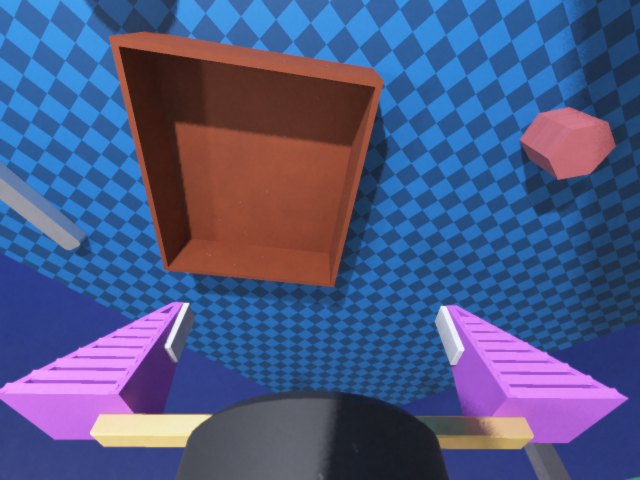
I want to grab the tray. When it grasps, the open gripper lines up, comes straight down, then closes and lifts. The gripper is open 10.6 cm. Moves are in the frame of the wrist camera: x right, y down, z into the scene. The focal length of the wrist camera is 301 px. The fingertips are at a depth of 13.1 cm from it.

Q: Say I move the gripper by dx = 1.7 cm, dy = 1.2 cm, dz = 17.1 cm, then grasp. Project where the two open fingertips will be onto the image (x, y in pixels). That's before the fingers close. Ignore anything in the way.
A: (282, 282) and (387, 283)

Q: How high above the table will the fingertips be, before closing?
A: 2.8 cm

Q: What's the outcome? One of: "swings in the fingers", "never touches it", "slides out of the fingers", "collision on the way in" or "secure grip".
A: never touches it

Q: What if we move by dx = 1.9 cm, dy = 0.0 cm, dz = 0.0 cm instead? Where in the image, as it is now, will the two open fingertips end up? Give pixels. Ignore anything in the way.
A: (237, 310) and (481, 313)

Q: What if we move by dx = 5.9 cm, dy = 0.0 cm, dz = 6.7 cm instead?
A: (326, 286) and (488, 288)
